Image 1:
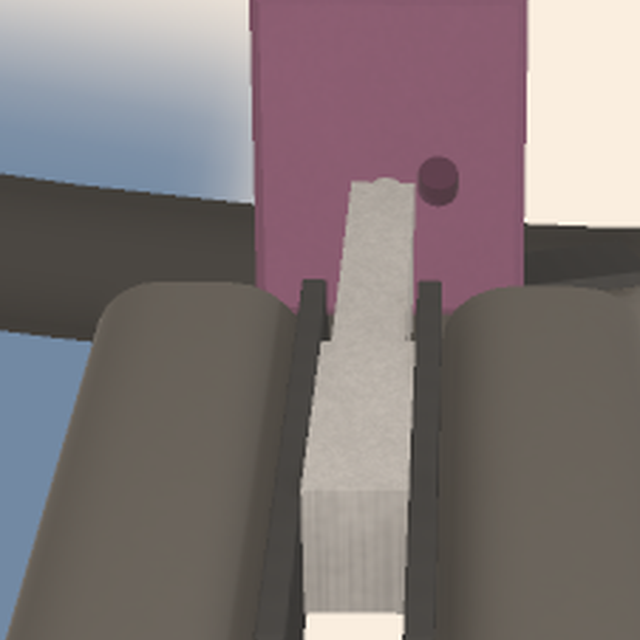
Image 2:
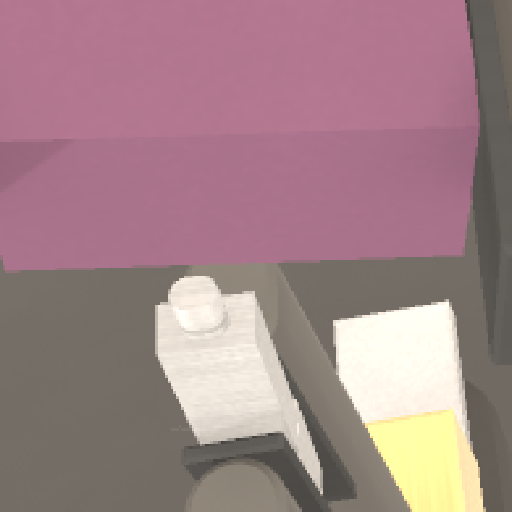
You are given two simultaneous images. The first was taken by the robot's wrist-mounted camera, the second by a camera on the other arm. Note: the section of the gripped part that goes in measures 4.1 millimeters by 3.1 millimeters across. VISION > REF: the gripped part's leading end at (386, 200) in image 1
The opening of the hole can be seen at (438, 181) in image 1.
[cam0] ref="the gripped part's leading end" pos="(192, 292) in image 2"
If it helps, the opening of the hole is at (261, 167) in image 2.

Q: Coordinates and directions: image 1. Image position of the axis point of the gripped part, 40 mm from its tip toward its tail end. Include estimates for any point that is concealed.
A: (357, 531)
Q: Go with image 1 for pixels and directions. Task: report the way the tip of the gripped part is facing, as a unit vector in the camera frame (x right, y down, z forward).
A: [-0.01, -0.44, 0.90]
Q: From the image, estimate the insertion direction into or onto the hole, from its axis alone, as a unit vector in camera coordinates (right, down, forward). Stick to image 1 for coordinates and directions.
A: [-0.01, -0.28, 0.96]
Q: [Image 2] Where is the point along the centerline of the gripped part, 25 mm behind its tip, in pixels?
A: (249, 425)
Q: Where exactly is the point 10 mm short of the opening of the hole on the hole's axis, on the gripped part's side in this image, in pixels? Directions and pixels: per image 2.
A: (262, 242)
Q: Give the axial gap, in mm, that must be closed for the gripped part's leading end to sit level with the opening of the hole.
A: 23.5 mm
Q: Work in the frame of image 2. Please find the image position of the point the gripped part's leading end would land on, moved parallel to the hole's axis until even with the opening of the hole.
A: (180, 127)
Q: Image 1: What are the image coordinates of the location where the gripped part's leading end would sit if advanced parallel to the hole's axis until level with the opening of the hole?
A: (398, 120)
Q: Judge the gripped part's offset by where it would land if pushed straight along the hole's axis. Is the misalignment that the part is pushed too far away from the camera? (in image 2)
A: Yes
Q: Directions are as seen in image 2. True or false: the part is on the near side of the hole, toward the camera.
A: False
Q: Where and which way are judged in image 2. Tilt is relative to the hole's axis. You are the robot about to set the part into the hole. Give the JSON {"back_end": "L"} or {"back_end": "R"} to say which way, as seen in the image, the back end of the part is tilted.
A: {"back_end": "R"}
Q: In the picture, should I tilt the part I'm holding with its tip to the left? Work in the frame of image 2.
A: No
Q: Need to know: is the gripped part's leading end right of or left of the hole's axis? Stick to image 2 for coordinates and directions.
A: left
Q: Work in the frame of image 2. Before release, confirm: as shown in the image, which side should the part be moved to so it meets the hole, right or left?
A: Right
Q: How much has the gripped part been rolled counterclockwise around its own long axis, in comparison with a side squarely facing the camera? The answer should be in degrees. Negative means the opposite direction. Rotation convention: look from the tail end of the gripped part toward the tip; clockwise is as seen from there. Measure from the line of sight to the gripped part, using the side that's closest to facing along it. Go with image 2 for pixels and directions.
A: +20
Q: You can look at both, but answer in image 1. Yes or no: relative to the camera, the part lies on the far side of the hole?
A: No
